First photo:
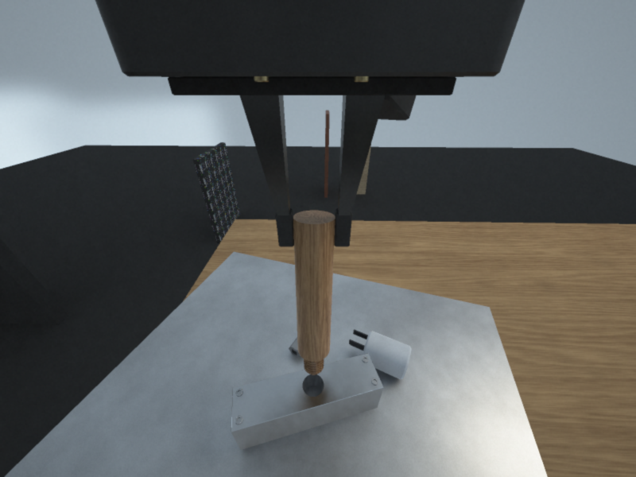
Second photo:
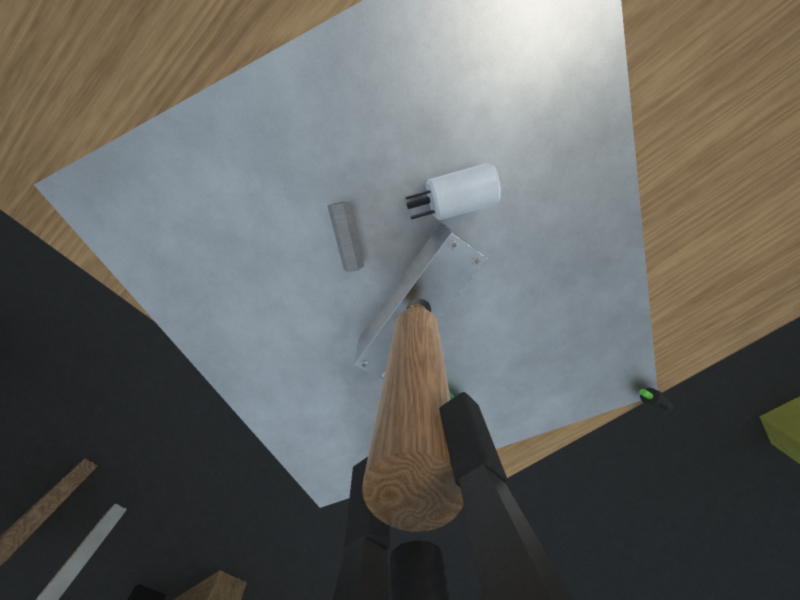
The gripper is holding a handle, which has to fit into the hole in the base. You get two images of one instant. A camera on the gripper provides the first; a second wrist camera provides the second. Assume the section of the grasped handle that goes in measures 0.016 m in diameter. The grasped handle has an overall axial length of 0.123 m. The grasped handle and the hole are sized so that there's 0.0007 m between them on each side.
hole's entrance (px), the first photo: x=313, y=384
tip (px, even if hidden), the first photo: x=313, y=365
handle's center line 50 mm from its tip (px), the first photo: x=313, y=316
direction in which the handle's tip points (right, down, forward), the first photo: [-0.01, 0.91, 0.42]
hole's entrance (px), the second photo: x=418, y=310
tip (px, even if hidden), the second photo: x=416, y=315
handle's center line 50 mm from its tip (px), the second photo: x=415, y=351
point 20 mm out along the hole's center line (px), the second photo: x=422, y=324
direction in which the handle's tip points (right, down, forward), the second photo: [0.06, -0.28, 0.96]
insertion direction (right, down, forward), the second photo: [-0.04, -0.40, 0.91]
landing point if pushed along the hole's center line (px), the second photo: x=414, y=304
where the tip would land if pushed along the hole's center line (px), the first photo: x=314, y=377

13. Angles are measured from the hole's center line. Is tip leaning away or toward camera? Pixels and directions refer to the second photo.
away

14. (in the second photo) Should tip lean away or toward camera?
toward

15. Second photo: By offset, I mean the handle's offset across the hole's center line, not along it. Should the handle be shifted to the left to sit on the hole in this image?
No

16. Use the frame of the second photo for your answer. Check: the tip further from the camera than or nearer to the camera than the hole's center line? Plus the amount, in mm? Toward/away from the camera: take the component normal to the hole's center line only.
nearer, 5.4 mm

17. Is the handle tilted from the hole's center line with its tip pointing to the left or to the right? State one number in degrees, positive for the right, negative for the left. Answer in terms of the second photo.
4
